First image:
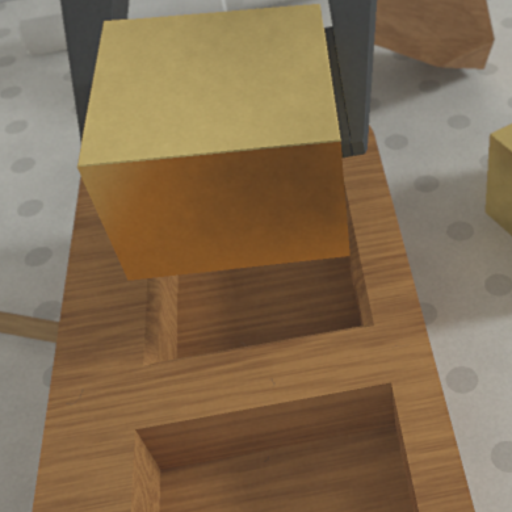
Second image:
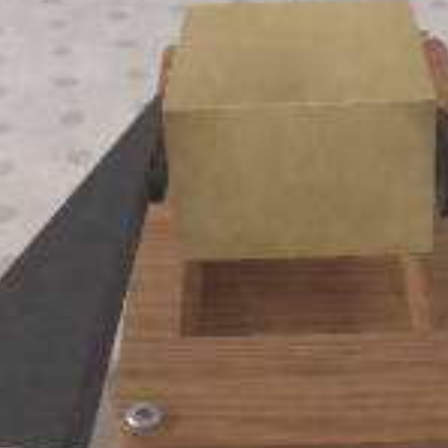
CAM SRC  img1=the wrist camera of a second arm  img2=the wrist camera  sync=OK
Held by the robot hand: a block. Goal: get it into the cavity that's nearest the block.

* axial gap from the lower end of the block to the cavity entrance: 16.6 mm

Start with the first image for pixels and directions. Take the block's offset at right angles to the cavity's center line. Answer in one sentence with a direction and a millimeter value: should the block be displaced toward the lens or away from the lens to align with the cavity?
It should be displaced 3.5 mm toward the lens.
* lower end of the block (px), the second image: (304, 191)
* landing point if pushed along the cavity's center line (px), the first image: (255, 249)
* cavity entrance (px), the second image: (306, 253)
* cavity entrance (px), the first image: (253, 262)
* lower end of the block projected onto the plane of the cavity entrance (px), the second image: (304, 266)
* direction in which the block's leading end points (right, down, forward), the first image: [0.01, 0.63, 0.78]

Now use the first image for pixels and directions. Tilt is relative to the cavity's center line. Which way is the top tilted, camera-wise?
Toward the camera.

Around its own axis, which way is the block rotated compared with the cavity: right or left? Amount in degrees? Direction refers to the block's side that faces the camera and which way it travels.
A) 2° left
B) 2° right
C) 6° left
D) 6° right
A

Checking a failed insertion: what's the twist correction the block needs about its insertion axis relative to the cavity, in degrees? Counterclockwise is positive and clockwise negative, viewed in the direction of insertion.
2°
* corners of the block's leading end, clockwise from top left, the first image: (143, 137), (330, 119), (350, 256), (128, 281)

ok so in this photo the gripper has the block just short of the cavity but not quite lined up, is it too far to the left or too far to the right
too far to the right

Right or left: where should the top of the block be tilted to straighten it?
left

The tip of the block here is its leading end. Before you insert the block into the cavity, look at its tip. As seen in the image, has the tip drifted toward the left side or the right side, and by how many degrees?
The left side, 2 degrees
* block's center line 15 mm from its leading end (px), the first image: (225, 133)
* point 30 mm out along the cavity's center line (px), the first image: (221, 151)
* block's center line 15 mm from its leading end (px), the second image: (301, 114)
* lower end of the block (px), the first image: (239, 192)
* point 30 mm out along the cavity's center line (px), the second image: (307, 113)

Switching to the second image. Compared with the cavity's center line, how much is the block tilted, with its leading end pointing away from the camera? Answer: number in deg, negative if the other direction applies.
-2

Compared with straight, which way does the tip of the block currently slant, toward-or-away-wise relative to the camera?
Toward the camera
